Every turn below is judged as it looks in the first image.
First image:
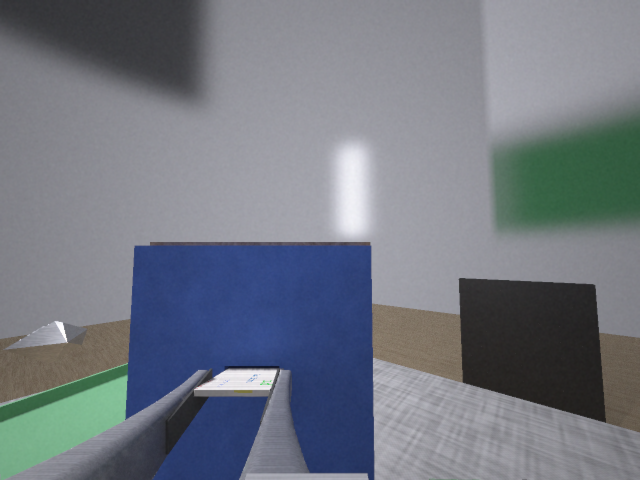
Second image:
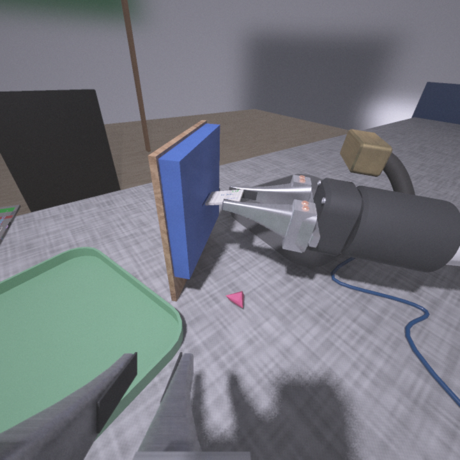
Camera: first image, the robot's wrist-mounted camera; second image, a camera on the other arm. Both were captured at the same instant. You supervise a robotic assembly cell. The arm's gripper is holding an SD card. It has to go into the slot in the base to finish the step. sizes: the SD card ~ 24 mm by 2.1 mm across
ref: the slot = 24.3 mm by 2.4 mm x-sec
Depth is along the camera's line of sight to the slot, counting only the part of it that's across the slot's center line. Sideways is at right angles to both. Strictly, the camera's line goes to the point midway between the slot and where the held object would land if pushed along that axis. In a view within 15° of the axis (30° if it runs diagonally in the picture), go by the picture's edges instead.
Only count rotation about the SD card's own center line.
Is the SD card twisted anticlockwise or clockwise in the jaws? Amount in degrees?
0.0°

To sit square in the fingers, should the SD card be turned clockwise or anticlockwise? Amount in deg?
0.0°
